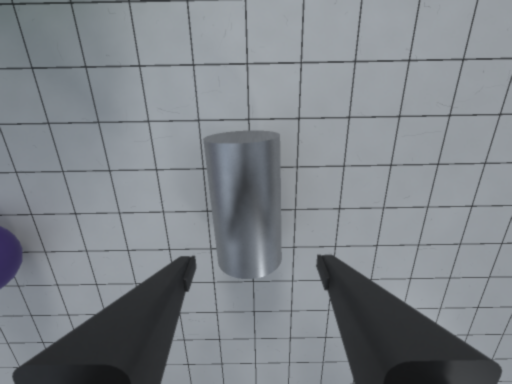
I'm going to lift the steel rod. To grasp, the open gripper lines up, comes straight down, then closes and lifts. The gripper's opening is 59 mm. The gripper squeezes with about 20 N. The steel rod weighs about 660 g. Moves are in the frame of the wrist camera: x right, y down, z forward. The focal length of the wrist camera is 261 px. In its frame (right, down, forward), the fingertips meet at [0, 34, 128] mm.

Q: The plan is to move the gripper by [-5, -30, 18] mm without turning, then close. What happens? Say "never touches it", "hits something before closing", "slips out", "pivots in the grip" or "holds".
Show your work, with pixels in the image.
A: Open fingertips: [194, 199] and [300, 198]
Their height above the table: 17 mm
Way in: clear.
The fingers overlap it by 22 mm from their tips.
Width at the pads: 38 mm
Once gripped, the pads press on it head-on.
Weight: about 660 g
Center of mass: [246, 202], 1 mm horizontally from the middle of where it's gripped
The pads can hold that.
Answer: holds
